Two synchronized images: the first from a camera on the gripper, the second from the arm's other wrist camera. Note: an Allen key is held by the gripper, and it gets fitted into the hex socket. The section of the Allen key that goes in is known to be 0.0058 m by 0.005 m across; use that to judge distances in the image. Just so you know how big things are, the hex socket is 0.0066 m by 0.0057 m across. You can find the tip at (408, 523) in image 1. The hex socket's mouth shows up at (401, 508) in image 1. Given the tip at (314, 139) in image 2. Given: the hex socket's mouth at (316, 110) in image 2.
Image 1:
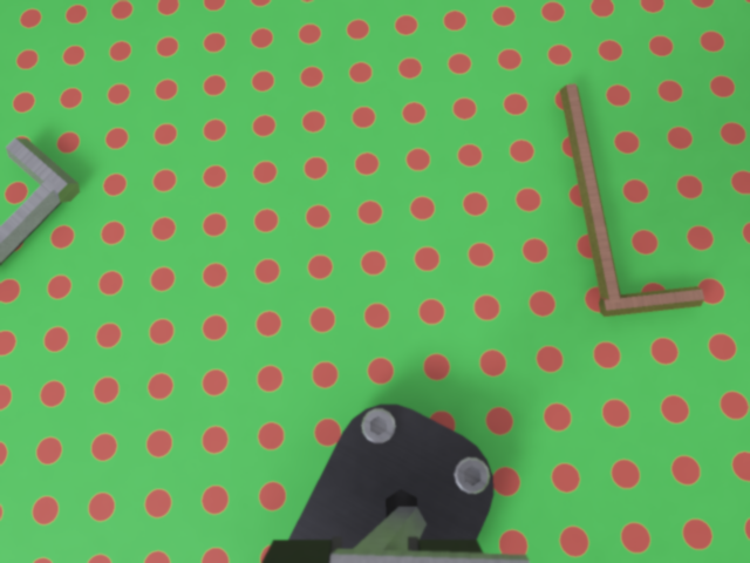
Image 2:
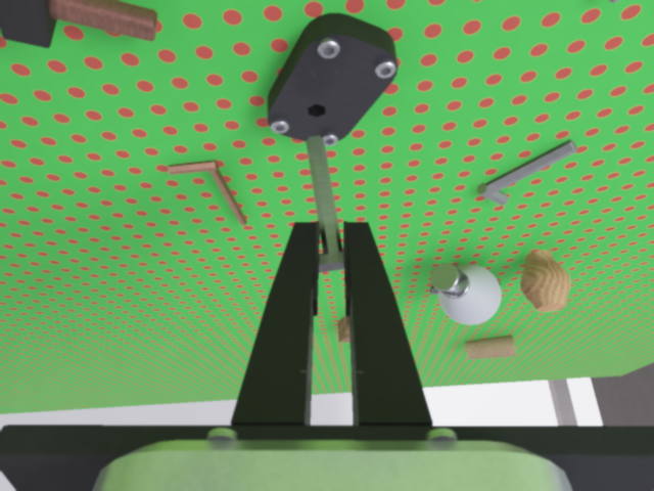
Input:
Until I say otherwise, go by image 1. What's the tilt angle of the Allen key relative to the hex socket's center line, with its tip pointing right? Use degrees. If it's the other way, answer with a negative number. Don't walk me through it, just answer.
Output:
+6
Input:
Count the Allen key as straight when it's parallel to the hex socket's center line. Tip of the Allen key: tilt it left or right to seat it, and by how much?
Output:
Left by 6°
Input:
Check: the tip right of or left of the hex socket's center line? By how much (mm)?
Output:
1.1 mm right
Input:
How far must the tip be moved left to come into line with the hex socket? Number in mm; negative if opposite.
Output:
+1.1
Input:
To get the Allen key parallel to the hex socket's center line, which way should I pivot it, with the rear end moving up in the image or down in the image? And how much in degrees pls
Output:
3° down
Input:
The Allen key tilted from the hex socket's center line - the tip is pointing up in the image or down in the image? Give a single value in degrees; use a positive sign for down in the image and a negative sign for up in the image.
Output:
+3
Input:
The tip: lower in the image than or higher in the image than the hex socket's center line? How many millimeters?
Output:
0.5 mm lower
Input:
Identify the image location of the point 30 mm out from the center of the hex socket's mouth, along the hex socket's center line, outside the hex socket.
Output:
(400, 543)
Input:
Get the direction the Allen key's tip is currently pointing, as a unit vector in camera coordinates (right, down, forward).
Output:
[0.15, 0.27, 0.95]
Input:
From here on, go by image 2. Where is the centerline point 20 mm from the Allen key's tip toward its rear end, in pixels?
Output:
(323, 194)
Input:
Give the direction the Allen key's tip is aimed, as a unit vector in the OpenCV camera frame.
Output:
[-0.15, -0.91, 0.38]
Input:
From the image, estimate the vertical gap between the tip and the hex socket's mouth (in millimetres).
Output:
12.0
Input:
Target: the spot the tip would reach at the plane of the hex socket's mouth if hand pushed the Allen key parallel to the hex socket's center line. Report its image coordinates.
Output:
(313, 109)
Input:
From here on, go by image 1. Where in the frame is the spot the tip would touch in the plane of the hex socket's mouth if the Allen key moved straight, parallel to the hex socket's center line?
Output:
(408, 511)
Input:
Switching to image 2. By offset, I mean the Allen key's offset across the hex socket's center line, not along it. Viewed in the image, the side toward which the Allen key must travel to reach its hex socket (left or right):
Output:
Right
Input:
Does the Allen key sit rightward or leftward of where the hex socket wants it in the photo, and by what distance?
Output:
Leftward, 1.1 mm
